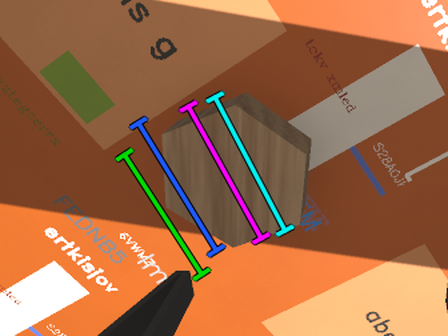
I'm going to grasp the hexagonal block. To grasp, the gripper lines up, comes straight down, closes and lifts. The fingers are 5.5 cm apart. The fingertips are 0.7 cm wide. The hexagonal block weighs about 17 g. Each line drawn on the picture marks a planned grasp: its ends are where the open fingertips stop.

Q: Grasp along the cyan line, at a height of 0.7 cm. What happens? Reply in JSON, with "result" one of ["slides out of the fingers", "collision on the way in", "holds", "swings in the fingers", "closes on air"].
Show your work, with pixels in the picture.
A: Open fingertips: (215, 97) and (284, 230)
Way in: clear.
The fingers overlap it by 0.8 cm from their tips.
Width at the pads: 4.7 cm
Once gripped, the pads press on it head-on.
Weight: about 17 g
Center of mass: (239, 172), 0.5 cm horizontally from the middle of where it's gripped
The pads can hold that.
Answer: {"result": "holds"}
